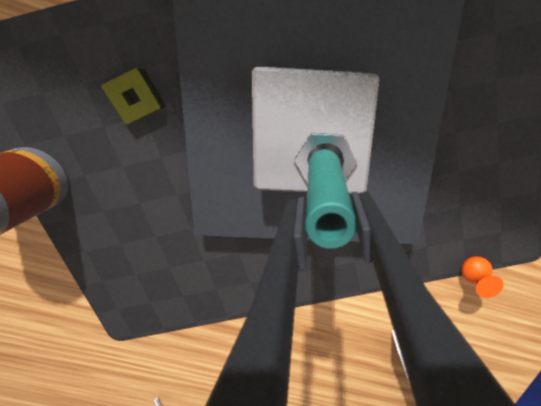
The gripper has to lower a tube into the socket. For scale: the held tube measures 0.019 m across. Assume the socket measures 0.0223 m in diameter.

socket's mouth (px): [325, 161]
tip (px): [324, 165]
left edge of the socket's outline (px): [307, 163]
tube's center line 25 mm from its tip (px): [325, 179]
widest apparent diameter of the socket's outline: 36 px
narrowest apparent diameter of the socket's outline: 34 px
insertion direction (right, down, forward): [-0.01, -0.34, 0.94]
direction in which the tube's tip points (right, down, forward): [-0.01, -0.34, 0.94]
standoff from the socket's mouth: 5.2 mm
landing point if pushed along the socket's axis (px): [324, 162]
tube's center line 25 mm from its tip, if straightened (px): [325, 179]
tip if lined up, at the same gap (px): [326, 164]
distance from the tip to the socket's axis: 1.1 mm
